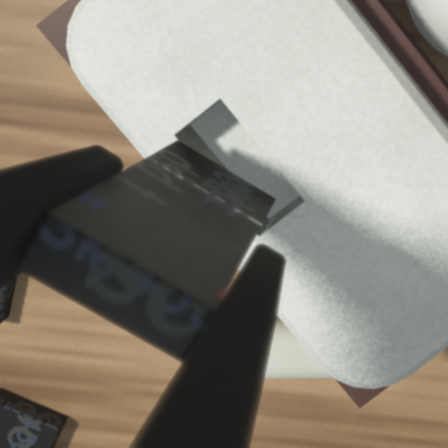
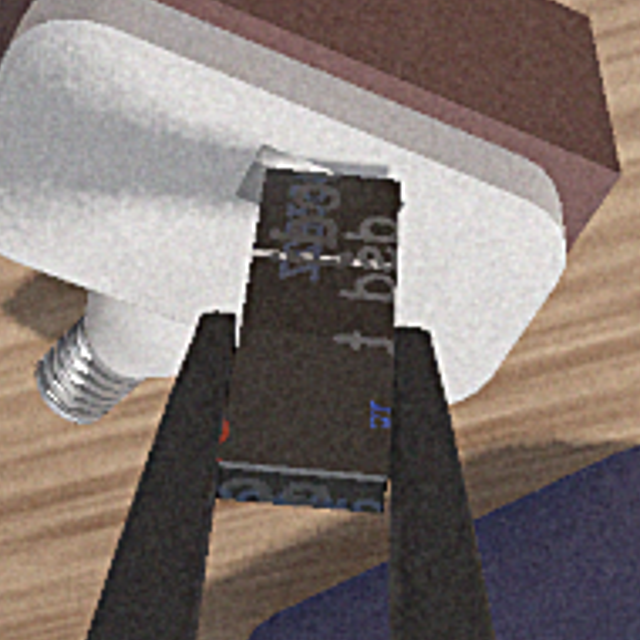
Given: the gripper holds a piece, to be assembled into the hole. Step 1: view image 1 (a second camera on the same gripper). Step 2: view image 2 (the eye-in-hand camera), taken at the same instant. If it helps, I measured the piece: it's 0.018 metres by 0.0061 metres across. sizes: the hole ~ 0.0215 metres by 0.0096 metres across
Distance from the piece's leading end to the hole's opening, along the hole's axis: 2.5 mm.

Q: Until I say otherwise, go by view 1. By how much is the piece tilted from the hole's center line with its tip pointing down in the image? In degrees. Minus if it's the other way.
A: 3
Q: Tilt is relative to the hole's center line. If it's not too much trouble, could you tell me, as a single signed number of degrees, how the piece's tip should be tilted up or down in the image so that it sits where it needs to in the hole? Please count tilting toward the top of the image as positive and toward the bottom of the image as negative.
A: +3°
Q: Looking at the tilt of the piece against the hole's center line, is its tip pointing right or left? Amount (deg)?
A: left, 2°
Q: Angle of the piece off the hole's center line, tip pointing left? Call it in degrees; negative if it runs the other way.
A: 2
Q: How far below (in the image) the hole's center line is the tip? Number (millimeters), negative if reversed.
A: 2.2
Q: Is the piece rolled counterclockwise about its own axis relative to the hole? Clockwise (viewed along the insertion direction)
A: yes
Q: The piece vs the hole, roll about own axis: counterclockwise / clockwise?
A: counterclockwise
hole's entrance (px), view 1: (239, 168)
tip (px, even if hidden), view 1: (217, 185)
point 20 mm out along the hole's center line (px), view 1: (211, 200)
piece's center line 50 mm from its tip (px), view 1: (121, 283)
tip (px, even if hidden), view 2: (332, 189)
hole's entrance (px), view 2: (320, 199)
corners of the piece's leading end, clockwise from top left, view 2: (269, 167), (397, 180), (393, 210), (267, 198)
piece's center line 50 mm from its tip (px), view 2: (302, 476)
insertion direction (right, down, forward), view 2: [0.01, -0.57, 0.82]
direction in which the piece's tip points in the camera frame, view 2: [0.02, -0.62, 0.78]
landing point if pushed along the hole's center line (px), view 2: (333, 178)
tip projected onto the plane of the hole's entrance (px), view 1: (220, 181)
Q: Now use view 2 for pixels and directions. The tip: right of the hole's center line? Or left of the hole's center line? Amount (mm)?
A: right, 1.4 mm
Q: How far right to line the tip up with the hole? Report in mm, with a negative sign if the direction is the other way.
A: -1.4
